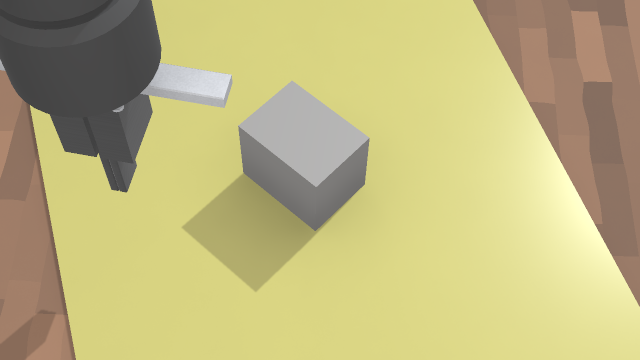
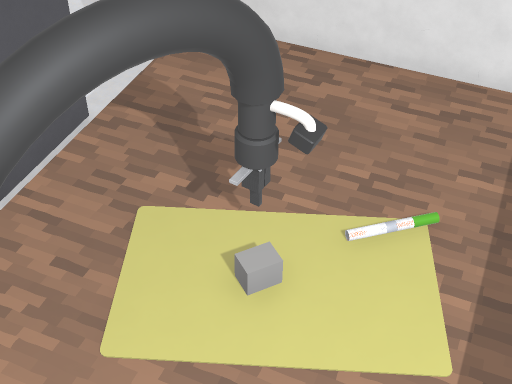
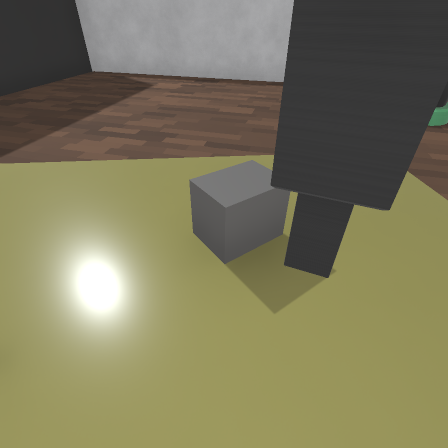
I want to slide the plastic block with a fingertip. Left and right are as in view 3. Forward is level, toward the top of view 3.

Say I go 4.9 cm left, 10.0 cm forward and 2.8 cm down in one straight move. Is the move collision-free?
No
